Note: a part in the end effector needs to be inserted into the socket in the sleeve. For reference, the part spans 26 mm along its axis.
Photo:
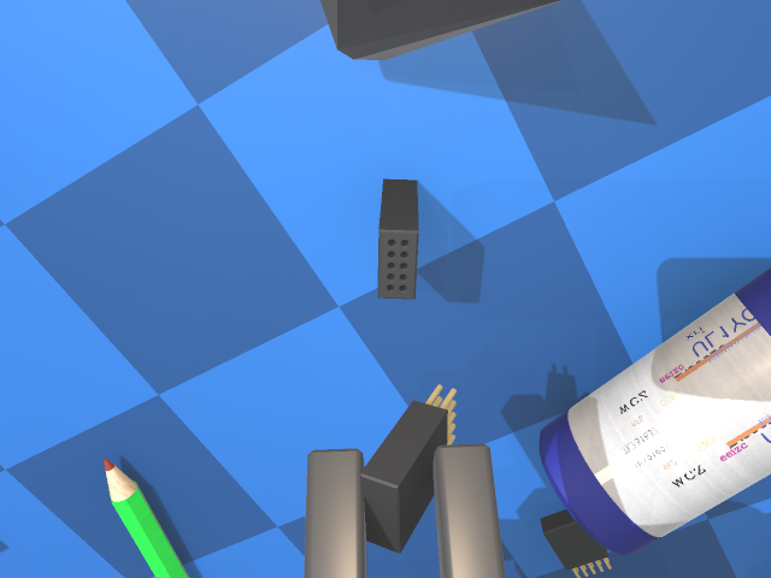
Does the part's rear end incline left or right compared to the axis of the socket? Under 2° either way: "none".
left

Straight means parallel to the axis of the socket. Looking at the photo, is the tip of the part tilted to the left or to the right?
To the right.

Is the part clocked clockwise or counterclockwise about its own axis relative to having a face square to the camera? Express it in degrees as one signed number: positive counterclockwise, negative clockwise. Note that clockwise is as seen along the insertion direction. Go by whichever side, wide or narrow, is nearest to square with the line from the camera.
24

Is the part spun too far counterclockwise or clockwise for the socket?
Counterclockwise

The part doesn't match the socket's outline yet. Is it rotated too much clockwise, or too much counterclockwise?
It's rotated too much counterclockwise.

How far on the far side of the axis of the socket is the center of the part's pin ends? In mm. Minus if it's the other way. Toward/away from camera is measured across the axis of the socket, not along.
14.7

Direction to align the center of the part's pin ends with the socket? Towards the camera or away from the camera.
towards

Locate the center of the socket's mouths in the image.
(397, 266)

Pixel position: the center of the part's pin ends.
(446, 412)

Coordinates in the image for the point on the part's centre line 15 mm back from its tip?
(410, 467)

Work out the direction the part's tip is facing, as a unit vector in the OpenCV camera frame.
[0.45, -0.45, 0.78]

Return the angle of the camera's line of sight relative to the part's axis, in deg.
44

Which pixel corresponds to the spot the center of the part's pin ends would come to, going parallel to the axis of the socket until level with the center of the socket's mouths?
(440, 327)

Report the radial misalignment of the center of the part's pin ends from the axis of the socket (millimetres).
16.9

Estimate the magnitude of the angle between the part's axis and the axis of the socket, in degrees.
25
